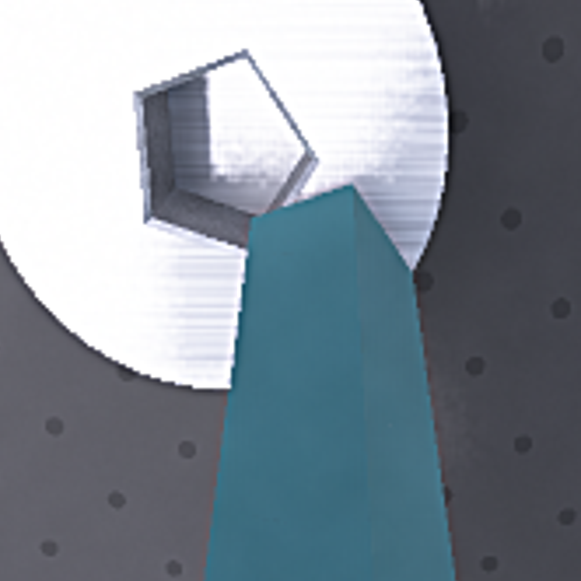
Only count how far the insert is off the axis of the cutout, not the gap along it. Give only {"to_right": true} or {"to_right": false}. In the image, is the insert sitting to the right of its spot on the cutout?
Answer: {"to_right": true}
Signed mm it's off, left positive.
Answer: -13 mm
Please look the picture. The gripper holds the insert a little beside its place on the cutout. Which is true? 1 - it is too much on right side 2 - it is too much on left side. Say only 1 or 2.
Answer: 1
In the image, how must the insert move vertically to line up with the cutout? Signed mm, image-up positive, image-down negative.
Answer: +12 mm
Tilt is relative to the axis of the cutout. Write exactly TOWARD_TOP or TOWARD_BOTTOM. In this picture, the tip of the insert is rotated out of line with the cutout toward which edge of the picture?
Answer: TOWARD_TOP
